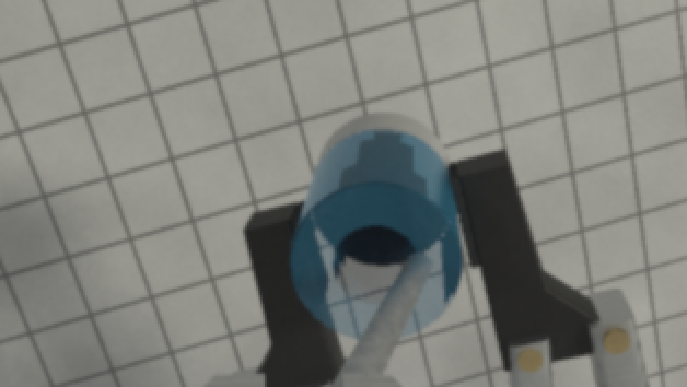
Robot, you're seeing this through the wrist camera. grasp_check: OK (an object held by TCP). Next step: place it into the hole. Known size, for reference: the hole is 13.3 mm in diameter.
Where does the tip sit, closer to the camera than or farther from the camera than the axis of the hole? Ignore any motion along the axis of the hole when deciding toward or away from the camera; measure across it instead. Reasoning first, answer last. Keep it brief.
Tip at (419, 265), hole at (375, 265)
Gap along the axis ≈ 1.5 mm
Pushed straight in, it lands at (419, 261)
Its miss has a component of 5.5 px closer to the camera
Scale that way ≈ 6.01 px/mm
Offset = 5.5 / 6.01 = 0.9 mm
Answer: closer
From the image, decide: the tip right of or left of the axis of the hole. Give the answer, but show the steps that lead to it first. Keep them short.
Tip at (419, 265), hole at (375, 265)
Gap along the axis ≈ 1.5 mm
Pushed straight in, it lands at (419, 261)
Its miss has a component of 43.2 px right
Scale that way ≈ 6.52 px/mm
Offset = 43.2 / 6.52 = 6.6 mm
Answer: right
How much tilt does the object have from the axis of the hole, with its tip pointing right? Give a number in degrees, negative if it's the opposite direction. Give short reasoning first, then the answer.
Tip at (419, 265)
30 mm back along its center line: (389, 321)
If it were straight, that would be at (420, 359)
The difference has a component of 33.0 px left
At about 8.19 px/mm, that's 33.0 / 8.19 = 4.0 mm
Its back end leans asin(4.0 / 30) = 8° that way, so its tip points right
Answer: 8
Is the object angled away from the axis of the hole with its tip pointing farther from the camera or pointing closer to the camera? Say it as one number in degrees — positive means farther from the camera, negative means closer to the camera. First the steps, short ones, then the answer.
Tip at (419, 265)
30 mm back along its center line: (389, 321)
If it were straight, that would be at (420, 359)
The difference has a component of 34.4 px closer to the camera
At about 7.24 px/mm, that's 34.4 / 7.24 = 4.8 mm
Its back end leans asin(4.8 / 30) = 9° that way, so its tip points farther from the camera
Answer: 9
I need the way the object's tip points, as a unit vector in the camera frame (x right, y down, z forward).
[0.22, -0.29, 0.93]
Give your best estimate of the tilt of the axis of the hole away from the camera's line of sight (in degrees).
23 deg
